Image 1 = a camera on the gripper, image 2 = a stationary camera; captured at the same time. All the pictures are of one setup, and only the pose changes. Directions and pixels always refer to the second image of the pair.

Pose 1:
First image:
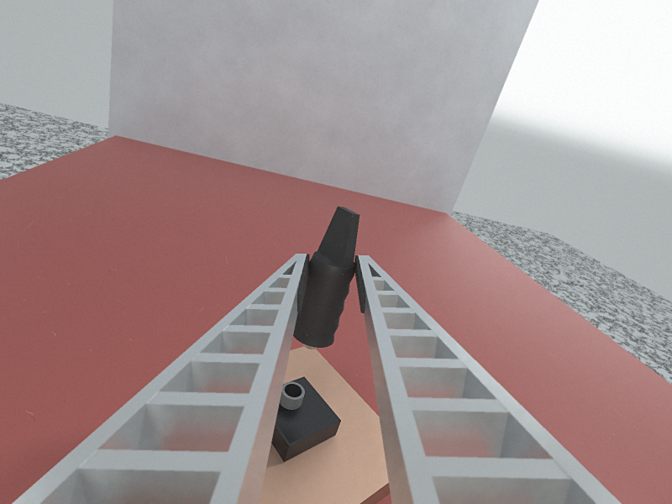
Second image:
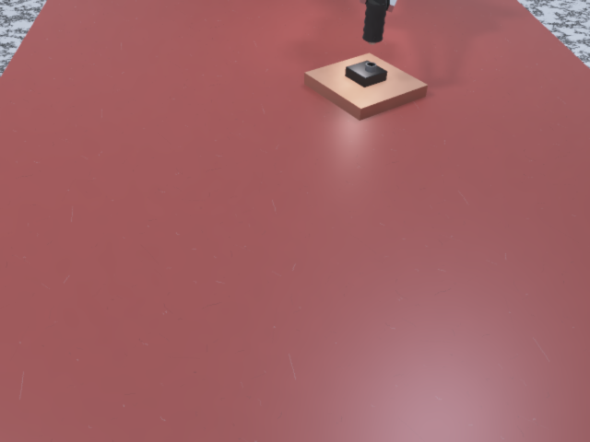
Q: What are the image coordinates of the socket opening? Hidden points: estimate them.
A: [371, 64]

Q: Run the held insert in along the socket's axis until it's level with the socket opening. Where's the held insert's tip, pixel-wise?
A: [369, 66]

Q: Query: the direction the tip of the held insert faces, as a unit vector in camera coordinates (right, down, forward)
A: [-0.02, 0.70, 0.71]

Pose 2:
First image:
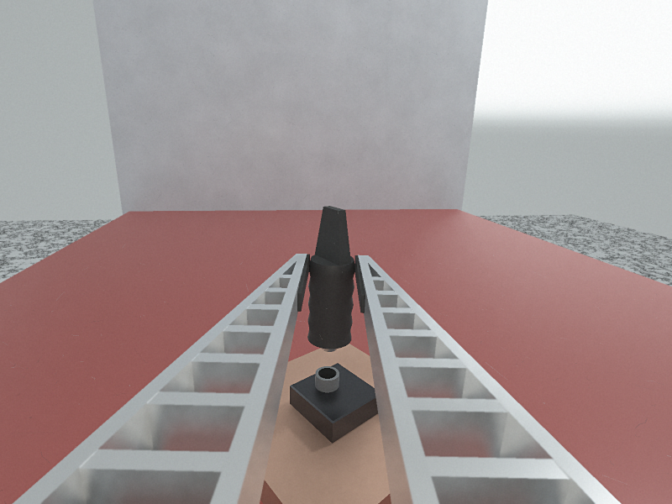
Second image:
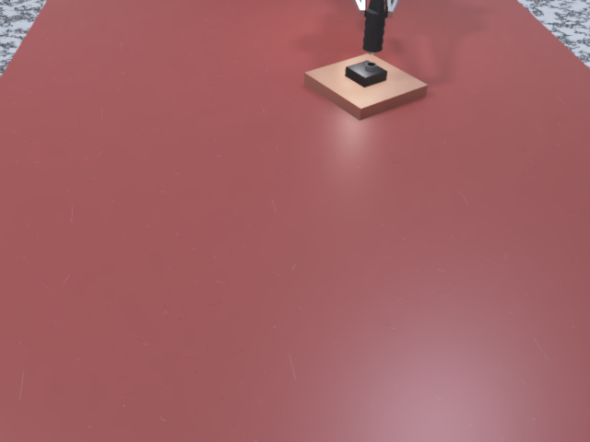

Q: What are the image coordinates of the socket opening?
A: [371, 64]

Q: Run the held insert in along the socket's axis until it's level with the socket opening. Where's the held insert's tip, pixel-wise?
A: [370, 65]

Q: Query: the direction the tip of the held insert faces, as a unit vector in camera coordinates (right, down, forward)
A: [-0.02, 0.77, 0.64]

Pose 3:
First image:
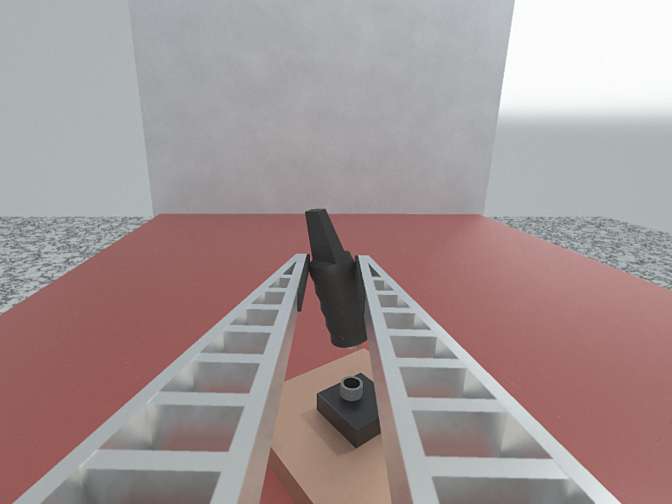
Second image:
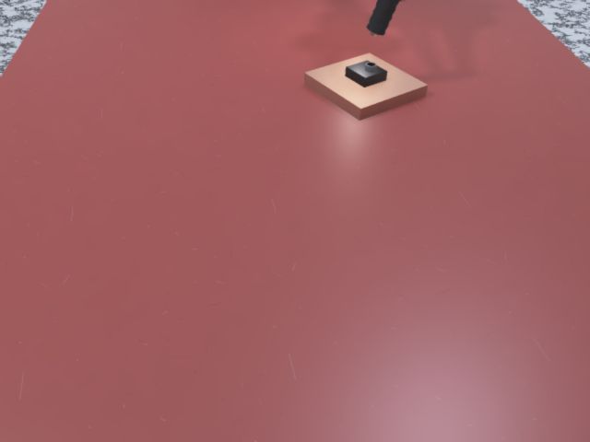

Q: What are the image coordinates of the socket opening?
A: [371, 64]

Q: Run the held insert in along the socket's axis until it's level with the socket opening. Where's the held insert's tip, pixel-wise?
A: [370, 60]

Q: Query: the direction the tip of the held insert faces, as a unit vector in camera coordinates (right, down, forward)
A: [-0.32, 0.72, 0.62]

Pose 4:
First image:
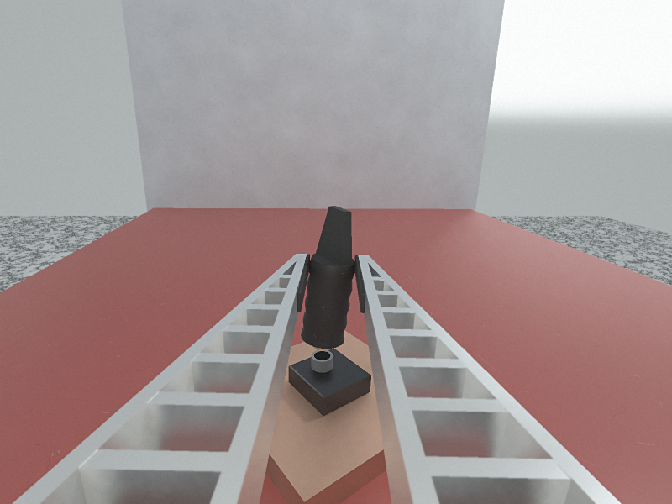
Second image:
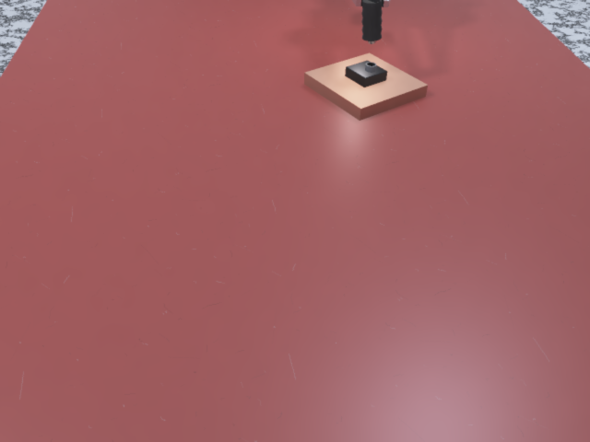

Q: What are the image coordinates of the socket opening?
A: [371, 64]

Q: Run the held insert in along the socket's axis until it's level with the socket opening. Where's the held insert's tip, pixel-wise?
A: [370, 57]

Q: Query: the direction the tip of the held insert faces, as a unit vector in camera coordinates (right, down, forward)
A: [0.07, 0.77, 0.63]

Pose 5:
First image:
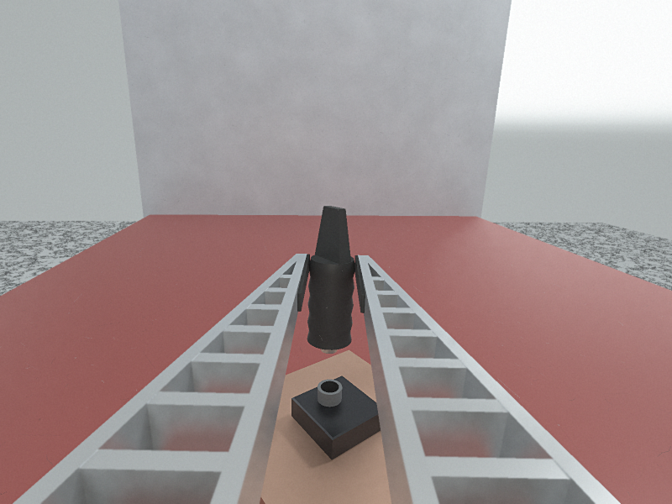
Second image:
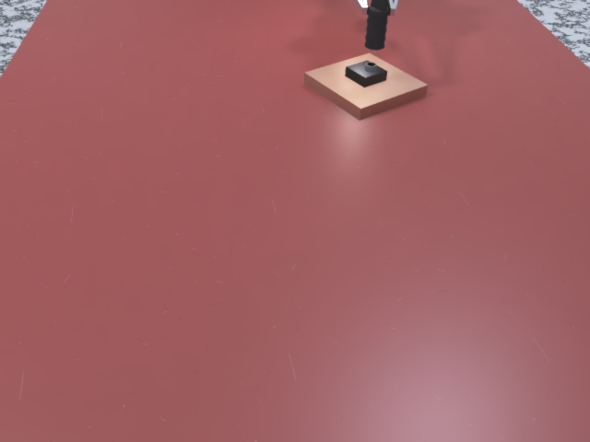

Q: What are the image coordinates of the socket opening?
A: [371, 64]

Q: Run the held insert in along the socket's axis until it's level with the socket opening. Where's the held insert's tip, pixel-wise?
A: [372, 66]

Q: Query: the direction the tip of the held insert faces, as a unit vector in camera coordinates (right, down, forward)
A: [-0.02, 0.74, 0.67]
